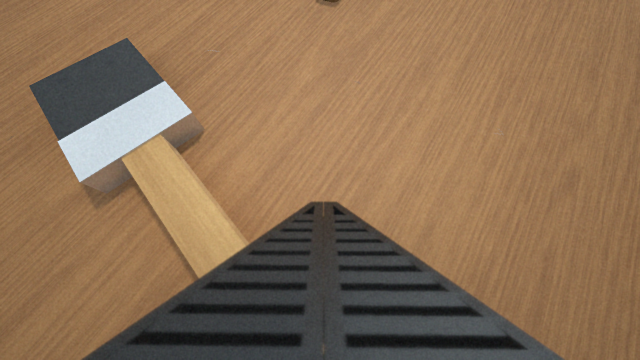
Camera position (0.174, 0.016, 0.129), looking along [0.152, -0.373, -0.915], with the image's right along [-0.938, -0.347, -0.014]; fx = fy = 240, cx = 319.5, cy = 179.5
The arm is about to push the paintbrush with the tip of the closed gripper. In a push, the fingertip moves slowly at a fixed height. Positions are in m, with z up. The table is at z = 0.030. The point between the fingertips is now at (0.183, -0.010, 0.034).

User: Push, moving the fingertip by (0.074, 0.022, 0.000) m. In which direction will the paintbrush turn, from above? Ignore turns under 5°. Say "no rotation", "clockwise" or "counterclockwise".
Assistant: clockwise

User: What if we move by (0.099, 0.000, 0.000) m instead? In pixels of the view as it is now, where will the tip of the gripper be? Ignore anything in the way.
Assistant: (127, 141)

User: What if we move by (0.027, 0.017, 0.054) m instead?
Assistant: (161, 164)
